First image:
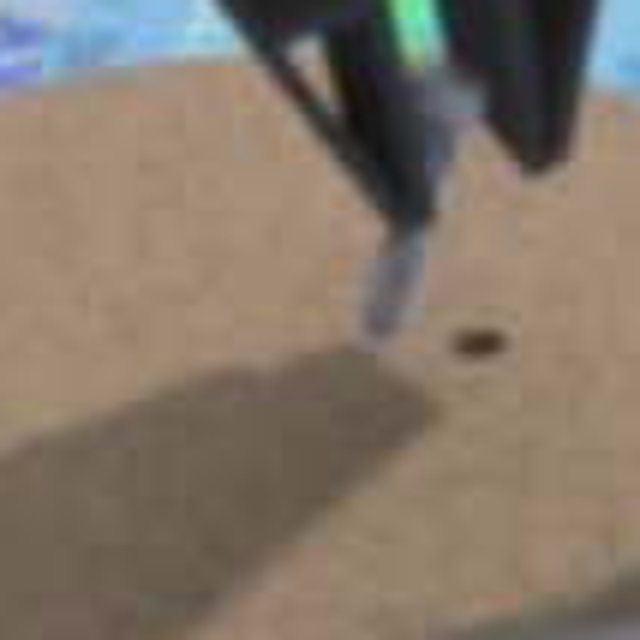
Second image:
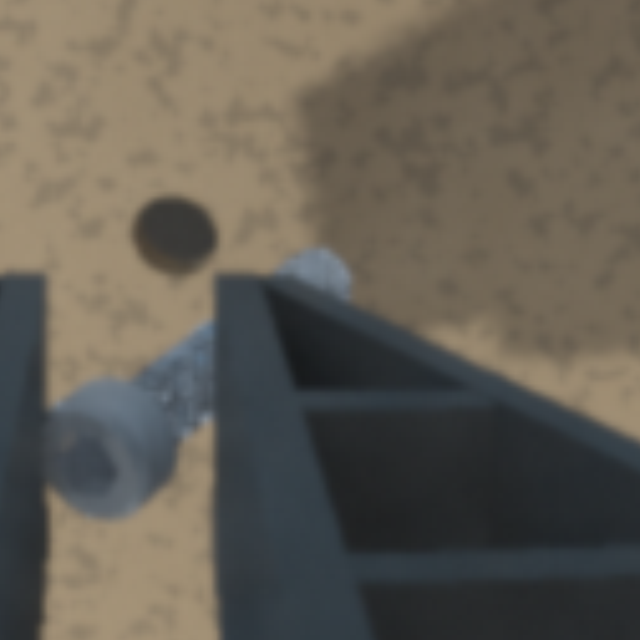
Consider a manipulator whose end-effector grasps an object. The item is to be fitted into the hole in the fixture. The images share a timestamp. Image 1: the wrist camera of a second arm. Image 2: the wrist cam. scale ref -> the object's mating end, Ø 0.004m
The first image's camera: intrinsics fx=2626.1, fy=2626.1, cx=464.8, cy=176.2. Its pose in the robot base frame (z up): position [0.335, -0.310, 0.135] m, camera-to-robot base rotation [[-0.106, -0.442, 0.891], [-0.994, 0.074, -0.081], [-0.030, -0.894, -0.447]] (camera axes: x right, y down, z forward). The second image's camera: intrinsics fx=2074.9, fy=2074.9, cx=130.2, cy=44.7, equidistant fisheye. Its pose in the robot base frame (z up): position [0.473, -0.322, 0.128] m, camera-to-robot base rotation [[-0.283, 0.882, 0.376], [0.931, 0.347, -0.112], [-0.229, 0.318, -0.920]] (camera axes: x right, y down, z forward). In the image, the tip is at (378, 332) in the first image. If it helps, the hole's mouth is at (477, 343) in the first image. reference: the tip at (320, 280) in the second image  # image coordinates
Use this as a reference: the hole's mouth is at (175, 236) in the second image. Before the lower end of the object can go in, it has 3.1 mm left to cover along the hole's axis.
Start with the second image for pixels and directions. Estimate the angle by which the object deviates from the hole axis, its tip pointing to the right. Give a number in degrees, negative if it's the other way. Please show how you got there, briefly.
Tip at (320, 280)
20 mm back along its center line: (123, 436)
If it were straight, that would be at (255, 464)
The difference has a component of 131.7 px to the left
At about 21.67 px/mm, that's 131.7 / 21.67 = 6.1 mm
Its back end leans asin(6.1 / 20) = 18° that way, so its tip points to the right
=> +18
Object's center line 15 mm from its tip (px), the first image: (426, 167)
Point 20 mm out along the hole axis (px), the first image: (470, 129)
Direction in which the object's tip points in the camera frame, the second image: [0.53, -0.28, 0.80]
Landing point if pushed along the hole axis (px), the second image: (328, 257)
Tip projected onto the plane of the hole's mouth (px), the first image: (380, 364)
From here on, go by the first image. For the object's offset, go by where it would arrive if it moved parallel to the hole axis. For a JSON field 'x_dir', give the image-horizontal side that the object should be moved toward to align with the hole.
right
